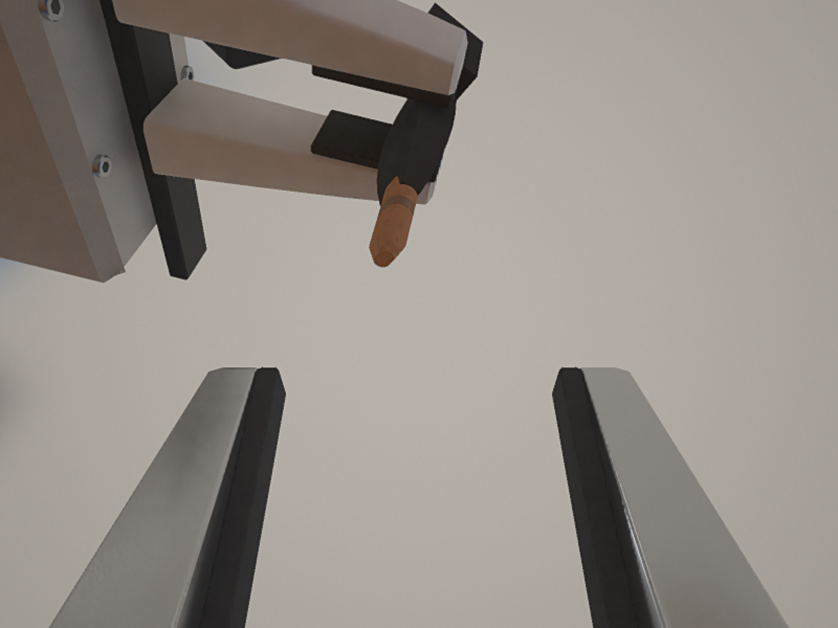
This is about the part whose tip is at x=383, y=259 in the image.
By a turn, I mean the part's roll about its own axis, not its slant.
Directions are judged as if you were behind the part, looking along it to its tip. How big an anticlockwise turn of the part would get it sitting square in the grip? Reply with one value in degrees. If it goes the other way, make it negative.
-27
